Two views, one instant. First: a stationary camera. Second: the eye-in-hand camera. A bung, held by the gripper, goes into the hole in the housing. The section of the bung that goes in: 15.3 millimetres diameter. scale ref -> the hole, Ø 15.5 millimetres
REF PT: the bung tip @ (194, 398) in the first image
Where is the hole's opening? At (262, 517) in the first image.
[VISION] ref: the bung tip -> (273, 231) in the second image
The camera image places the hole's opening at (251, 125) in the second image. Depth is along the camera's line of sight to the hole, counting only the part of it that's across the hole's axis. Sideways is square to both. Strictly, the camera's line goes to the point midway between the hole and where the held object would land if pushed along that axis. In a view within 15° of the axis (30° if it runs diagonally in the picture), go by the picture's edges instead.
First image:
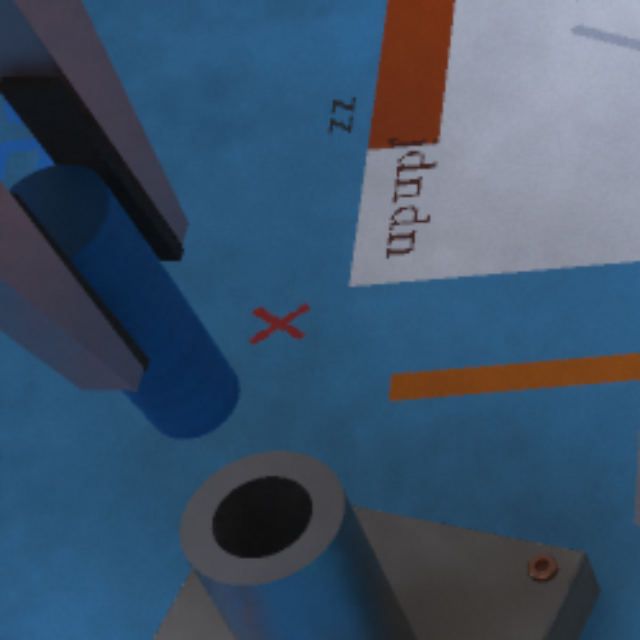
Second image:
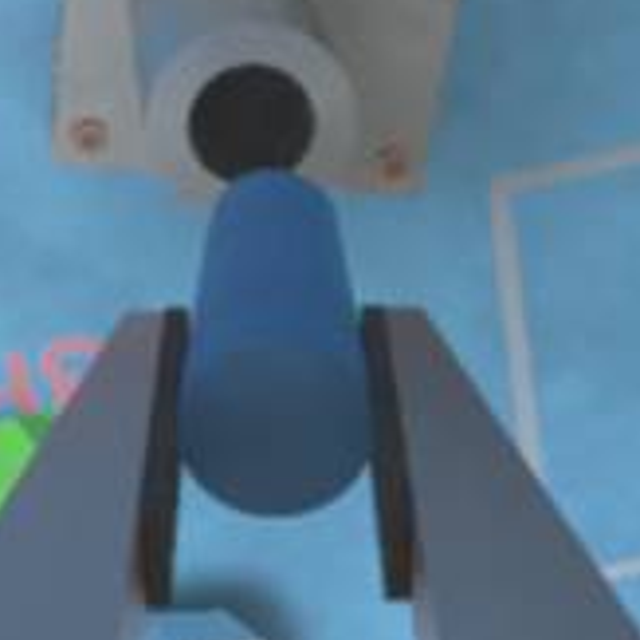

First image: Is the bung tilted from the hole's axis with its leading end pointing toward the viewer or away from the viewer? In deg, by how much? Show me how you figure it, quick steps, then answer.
If it were straight, the bung would be seen about 45° from end-on
It's seen about 42° from end-on
Its rear end leans 45 - 42 = 3° toward the viewer, so its leading end points away from the viewer
So: 3° away

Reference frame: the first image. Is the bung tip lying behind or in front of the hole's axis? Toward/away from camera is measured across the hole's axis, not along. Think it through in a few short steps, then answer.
The first image: leading end at (194, 398), hole at (262, 517)
The second image: leading end at (273, 231), hole at (251, 125)
Let g be the gap along the axis, d the offset away from the first image's camera, and s the offset to the right in the first image
s ≈ -0.5 mm
In the first image it looks 19.0 mm out along the axis: 0.67 g + 0.74 d = 19.0
In the second image it looks -0.9 mm across the axis (right is positive): 0.91 d + 0.4 s = -0.9
Solving: g = 29.2 mm, d = -0.8 mm
So: In front

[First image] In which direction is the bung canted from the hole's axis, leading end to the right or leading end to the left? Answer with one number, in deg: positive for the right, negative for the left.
7
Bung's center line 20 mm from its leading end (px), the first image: (131, 318)
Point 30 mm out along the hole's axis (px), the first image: (193, 390)
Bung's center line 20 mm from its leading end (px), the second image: (274, 312)
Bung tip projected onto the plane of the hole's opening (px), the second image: (244, 126)
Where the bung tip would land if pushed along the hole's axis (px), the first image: (260, 521)
